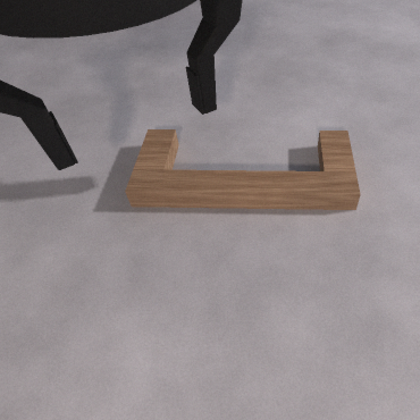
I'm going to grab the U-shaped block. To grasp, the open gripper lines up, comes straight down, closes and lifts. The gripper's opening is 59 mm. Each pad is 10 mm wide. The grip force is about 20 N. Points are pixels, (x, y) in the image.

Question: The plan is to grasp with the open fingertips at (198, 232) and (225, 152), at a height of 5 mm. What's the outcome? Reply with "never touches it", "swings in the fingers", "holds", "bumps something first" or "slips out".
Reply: holds
